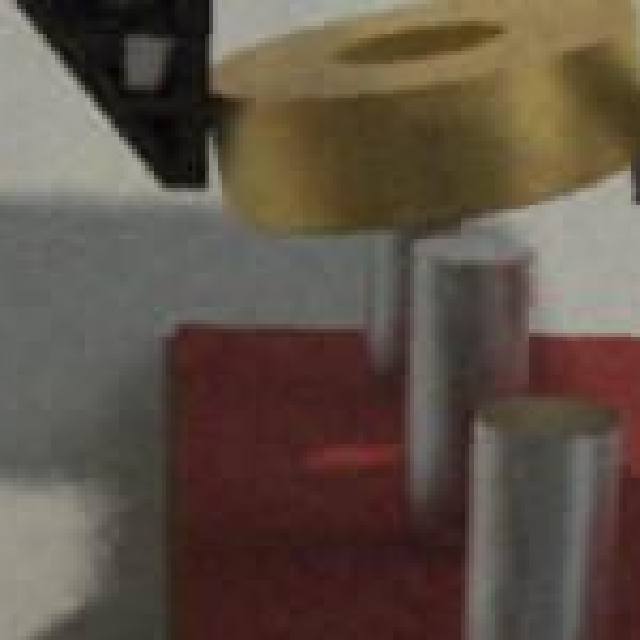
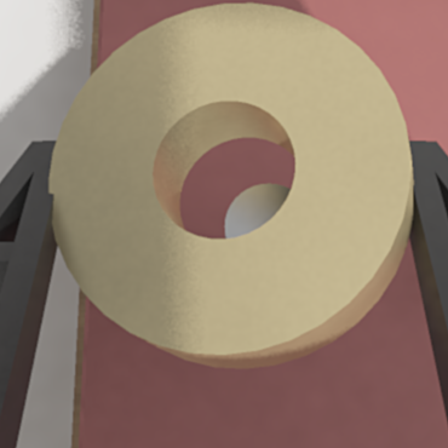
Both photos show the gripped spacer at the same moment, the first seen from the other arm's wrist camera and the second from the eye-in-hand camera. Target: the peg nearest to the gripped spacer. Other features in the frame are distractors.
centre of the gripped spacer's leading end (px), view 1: [439, 172]
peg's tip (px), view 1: [472, 249]
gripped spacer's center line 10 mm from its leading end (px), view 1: [420, 54]
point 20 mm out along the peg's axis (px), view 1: [483, 9]
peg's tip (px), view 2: [269, 226]
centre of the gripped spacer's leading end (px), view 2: [243, 199]
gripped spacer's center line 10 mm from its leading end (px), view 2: [225, 171]
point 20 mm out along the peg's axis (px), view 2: [276, 169]
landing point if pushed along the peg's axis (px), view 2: [243, 215]
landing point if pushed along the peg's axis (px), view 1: [436, 244]
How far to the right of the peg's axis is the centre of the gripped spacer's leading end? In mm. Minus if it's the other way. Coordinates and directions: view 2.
-3.2
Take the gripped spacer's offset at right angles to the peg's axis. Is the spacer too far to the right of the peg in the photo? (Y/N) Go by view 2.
N
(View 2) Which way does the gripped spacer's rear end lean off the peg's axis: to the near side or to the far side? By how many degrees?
2° to the near side
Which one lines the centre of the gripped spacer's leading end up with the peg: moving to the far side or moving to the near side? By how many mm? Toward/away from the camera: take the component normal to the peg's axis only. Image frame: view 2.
1.1 mm to the near side
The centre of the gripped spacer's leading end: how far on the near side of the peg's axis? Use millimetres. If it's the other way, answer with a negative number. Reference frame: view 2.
-1.1
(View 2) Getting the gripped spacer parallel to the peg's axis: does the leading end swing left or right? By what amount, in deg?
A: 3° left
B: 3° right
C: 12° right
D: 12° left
D
